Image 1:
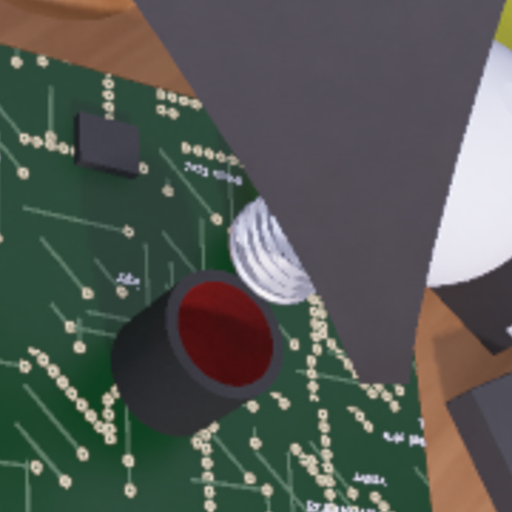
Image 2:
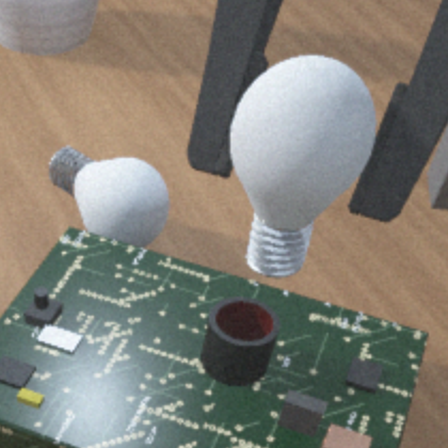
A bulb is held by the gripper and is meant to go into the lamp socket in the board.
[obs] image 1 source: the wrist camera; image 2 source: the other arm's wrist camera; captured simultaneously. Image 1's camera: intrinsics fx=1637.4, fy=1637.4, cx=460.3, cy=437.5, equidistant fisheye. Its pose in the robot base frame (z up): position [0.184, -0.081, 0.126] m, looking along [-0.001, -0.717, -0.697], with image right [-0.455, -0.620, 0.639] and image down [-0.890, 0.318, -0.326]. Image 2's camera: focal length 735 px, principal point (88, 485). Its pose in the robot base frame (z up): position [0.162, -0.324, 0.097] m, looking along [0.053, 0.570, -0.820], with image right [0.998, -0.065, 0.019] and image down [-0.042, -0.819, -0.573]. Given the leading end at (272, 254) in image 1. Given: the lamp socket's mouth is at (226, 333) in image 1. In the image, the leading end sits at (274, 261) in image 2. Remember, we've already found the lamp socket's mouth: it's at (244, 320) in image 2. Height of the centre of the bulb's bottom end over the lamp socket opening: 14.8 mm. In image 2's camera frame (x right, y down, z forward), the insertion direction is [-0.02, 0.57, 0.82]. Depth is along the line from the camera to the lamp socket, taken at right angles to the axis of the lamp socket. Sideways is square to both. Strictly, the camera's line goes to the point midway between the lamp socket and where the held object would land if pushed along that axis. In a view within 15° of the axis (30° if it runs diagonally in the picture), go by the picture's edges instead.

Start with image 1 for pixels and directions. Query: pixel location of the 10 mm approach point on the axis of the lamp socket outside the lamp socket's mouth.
(274, 299)
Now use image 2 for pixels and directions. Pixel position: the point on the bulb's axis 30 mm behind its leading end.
(304, 119)
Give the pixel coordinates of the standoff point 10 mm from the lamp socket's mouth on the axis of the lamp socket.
(253, 285)
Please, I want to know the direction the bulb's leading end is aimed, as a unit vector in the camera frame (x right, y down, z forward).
[0.03, 0.60, 0.80]
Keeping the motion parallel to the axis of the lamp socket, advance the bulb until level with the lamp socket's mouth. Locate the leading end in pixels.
(260, 315)
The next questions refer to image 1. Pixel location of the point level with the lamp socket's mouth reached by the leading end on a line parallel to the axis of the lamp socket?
(200, 307)
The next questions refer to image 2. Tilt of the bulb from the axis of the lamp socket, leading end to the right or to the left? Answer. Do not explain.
Right
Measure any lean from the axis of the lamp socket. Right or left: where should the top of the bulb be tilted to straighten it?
right
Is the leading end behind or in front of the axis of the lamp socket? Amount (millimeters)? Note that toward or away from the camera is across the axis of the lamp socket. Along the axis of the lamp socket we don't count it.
Behind, 3.0 mm
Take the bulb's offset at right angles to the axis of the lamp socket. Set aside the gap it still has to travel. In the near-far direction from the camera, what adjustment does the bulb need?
Move it nearer the camera.
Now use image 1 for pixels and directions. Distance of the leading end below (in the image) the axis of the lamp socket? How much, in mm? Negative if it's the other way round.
-4.1
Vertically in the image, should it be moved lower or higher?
Lower
